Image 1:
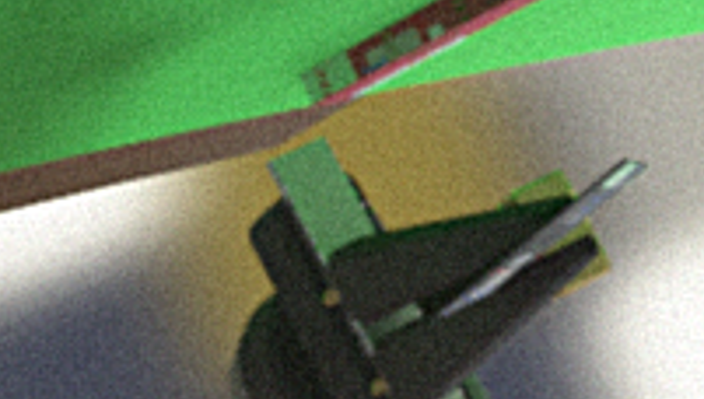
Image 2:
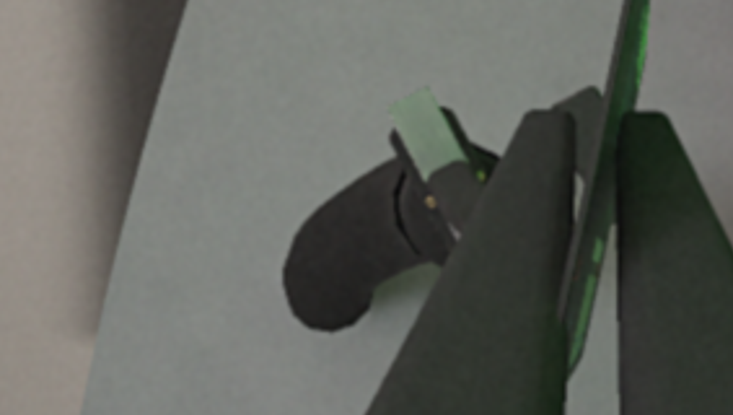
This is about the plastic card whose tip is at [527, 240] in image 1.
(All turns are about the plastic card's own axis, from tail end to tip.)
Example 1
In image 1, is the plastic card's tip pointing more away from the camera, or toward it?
toward
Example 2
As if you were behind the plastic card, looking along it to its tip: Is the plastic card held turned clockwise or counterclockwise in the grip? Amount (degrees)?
clockwise, 11°
